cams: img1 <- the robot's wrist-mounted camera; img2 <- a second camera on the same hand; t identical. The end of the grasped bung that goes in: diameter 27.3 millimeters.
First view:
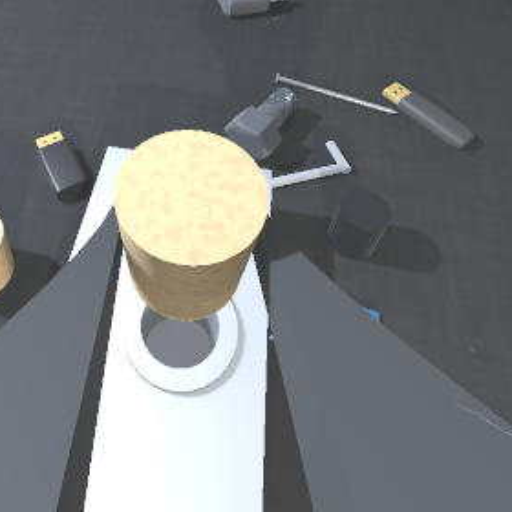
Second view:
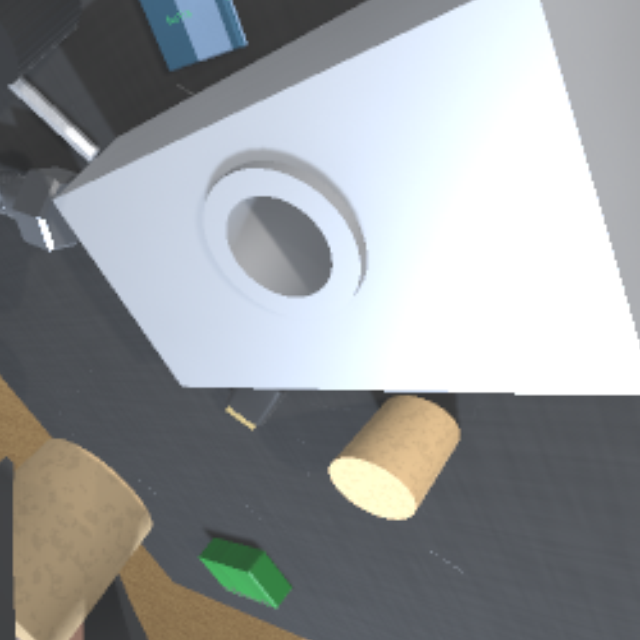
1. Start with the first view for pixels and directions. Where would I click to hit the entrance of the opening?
(179, 324)
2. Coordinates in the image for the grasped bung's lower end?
(184, 261)
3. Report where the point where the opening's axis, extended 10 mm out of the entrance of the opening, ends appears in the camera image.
(180, 313)
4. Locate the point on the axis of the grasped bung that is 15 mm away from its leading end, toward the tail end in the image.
(187, 229)
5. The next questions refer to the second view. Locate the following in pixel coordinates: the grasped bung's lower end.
(97, 486)
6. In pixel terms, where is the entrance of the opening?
(276, 249)
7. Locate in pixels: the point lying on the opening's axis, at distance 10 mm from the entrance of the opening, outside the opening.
(251, 277)
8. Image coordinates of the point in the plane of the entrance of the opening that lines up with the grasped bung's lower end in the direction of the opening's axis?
(321, 231)
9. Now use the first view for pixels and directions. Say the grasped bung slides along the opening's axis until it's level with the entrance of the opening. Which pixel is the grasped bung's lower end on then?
(179, 368)
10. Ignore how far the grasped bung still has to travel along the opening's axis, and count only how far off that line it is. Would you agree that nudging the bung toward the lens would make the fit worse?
Yes
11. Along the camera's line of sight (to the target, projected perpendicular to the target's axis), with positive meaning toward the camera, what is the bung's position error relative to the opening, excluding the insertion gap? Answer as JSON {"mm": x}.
{"mm": 14}
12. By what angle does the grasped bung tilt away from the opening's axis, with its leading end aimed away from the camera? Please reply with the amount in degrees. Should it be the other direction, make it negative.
1
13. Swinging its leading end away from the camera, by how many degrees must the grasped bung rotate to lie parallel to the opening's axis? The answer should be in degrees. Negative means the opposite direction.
-1
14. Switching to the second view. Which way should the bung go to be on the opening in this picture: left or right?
left
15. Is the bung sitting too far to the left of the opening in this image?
No
